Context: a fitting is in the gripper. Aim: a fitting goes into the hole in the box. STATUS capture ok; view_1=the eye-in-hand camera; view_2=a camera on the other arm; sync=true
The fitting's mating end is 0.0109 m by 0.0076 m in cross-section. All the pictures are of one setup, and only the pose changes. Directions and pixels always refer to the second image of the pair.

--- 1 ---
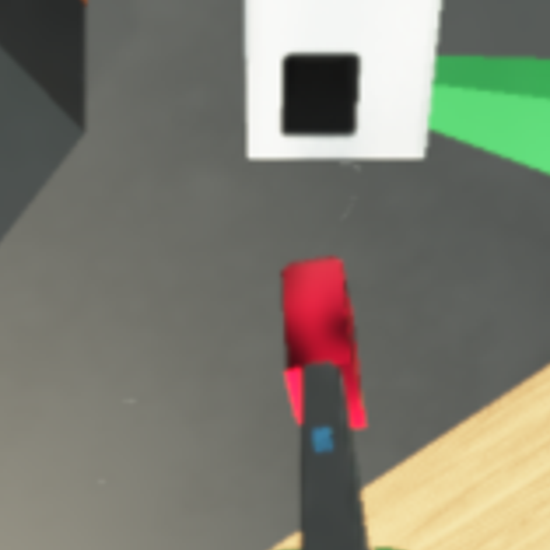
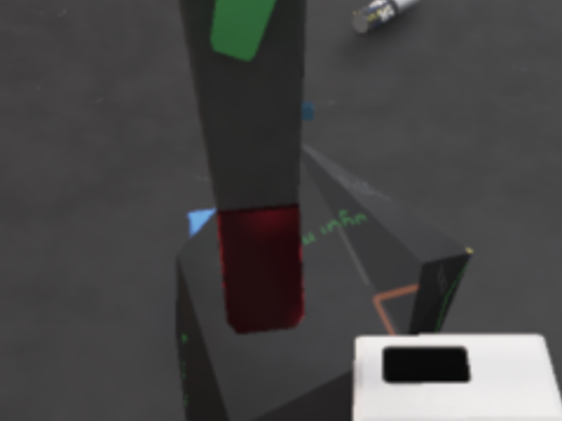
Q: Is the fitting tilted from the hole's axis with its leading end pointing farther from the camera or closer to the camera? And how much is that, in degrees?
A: 0°
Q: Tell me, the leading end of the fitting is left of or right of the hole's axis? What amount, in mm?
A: 23.3 mm left

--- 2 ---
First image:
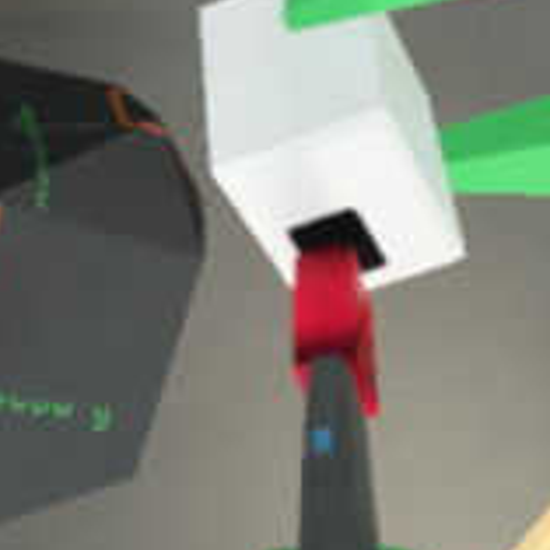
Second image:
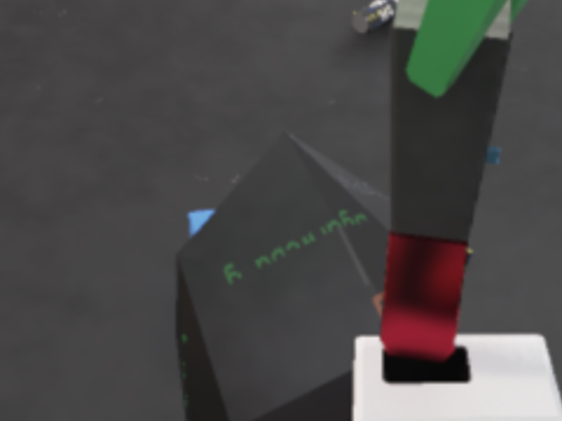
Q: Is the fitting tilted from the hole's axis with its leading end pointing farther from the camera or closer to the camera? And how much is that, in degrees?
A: 4° closer
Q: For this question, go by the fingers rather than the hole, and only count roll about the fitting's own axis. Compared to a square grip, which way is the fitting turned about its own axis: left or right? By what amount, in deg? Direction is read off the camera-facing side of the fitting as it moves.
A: 16° right
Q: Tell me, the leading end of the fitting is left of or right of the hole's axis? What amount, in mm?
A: 1.2 mm left

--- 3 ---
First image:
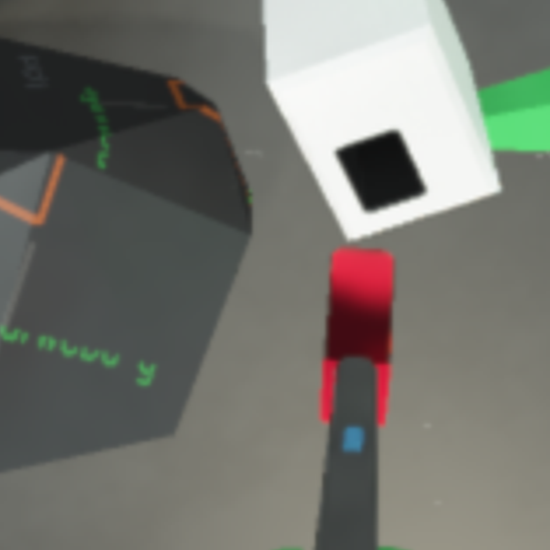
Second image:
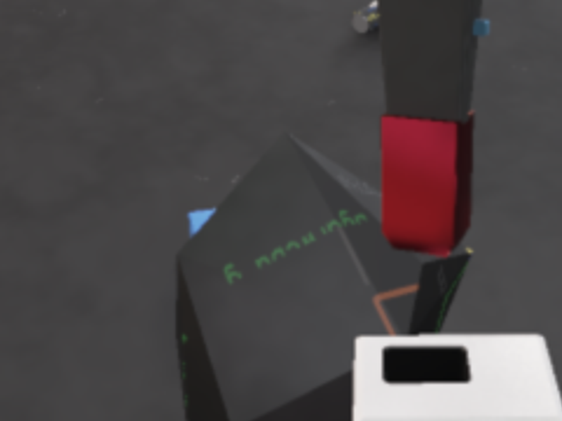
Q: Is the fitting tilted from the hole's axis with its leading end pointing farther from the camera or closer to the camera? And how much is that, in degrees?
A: 7° closer
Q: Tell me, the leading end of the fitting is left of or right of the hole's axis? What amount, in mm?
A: 0.3 mm left
